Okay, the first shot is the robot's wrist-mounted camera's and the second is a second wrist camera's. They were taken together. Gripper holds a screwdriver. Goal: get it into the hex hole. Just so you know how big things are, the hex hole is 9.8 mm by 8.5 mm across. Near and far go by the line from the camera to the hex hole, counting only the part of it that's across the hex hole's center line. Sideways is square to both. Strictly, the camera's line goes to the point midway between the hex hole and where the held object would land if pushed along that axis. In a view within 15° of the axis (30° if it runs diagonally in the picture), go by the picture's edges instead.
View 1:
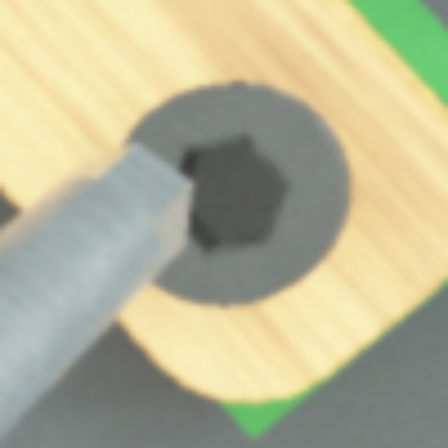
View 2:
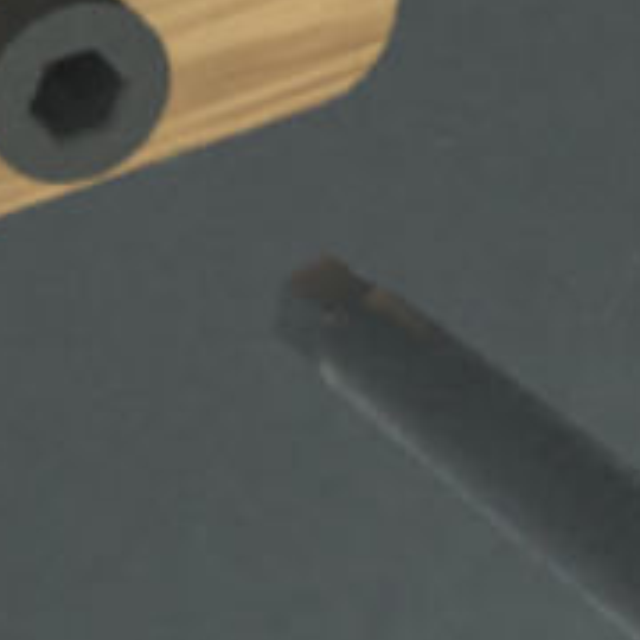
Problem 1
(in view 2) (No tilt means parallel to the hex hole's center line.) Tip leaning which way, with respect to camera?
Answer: Away from the camera.
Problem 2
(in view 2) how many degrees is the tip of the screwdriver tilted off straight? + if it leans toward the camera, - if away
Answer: -15°
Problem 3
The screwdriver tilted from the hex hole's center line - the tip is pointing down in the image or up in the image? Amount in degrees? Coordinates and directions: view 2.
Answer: down, 3°
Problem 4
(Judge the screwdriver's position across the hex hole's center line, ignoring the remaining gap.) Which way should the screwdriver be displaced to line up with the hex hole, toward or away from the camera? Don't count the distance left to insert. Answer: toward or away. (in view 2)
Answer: toward
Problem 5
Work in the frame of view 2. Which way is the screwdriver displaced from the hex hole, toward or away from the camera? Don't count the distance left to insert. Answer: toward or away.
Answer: away
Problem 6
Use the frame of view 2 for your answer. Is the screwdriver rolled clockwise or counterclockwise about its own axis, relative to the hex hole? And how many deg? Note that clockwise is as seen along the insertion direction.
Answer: counterclockwise, 10°
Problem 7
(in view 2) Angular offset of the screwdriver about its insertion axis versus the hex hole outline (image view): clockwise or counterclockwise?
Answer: counterclockwise
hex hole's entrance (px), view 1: (222, 195)
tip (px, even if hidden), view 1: (133, 203)
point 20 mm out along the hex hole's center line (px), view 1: (187, 207)
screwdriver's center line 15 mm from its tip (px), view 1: (68, 265)
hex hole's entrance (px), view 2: (80, 95)
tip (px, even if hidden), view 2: (319, 304)
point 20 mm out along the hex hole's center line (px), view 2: (190, 201)
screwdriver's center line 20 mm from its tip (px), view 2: (426, 388)
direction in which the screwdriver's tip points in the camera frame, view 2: [-0.59, -0.42, 0.69]
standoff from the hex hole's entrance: 39.0 mm
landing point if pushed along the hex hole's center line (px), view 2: (95, 91)
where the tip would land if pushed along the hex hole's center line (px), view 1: (210, 182)
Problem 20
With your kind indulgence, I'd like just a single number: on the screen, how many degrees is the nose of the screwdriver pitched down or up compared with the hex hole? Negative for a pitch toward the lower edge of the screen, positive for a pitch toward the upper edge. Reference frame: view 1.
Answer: +14°
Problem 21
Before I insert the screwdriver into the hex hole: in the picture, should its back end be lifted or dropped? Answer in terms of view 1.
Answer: Lifted
